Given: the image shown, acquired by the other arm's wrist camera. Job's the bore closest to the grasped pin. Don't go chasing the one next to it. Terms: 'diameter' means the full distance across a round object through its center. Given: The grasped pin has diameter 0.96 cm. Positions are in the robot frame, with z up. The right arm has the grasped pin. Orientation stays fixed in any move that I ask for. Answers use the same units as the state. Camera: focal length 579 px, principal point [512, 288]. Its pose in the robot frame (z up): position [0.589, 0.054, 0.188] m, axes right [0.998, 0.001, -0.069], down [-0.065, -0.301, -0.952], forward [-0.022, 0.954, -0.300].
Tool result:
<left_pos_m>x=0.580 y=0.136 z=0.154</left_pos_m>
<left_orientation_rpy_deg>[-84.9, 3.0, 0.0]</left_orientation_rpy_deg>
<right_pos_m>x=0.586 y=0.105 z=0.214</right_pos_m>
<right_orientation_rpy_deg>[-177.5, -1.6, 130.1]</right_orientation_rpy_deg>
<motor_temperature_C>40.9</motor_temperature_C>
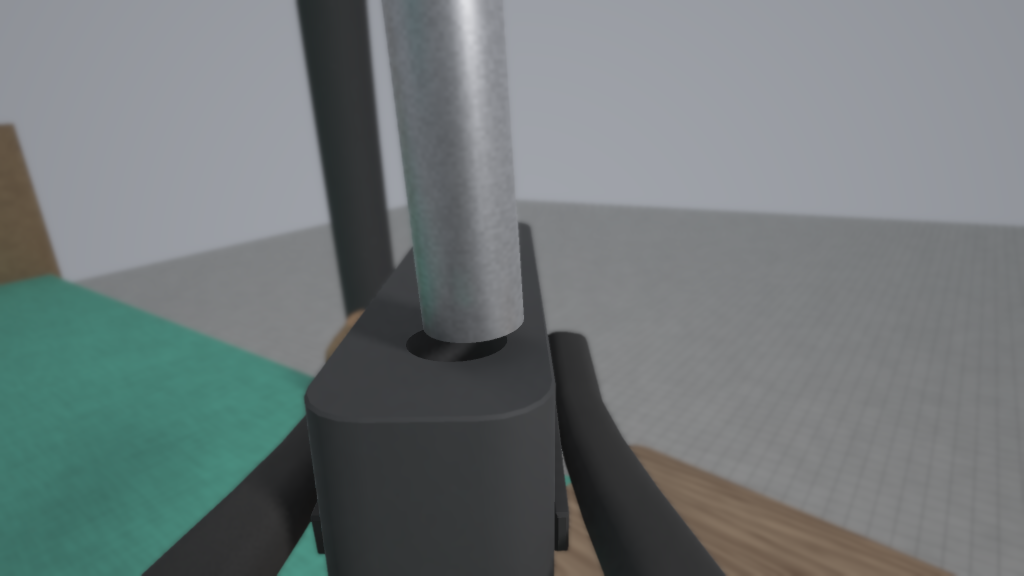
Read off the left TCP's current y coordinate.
0.136
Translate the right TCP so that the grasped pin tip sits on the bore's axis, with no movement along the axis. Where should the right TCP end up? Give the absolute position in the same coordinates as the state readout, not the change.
x=0.584 y=0.107 z=0.214
